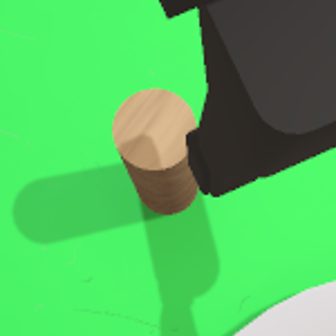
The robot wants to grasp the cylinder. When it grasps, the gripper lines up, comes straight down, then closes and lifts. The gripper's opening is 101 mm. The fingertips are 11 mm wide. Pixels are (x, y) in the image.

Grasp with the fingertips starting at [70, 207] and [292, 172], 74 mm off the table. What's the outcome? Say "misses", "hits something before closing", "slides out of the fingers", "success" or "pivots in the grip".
slides out of the fingers
